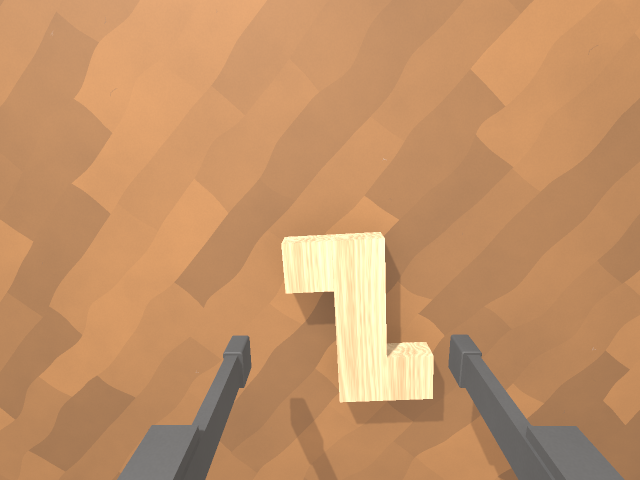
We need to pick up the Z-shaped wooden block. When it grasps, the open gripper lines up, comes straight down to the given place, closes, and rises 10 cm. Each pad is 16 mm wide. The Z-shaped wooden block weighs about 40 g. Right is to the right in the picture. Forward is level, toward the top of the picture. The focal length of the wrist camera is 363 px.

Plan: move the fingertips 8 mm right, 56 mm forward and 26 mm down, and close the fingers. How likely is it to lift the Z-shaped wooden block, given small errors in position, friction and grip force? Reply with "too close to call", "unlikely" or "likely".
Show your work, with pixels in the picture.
Open fingertips: (271, 233) and (458, 231)
Their height above the table: 10 mm
Way in: clear.
The fingers overlap it by 6 mm from their tips.
Width at the pads: 54 mm
Once gripped, the pads press on it head-on.
Weight: about 40 g
Center of mass: (359, 318), 49 mm horizontally from the middle of where it's gripped
The pads can hold that.
Answer: likely
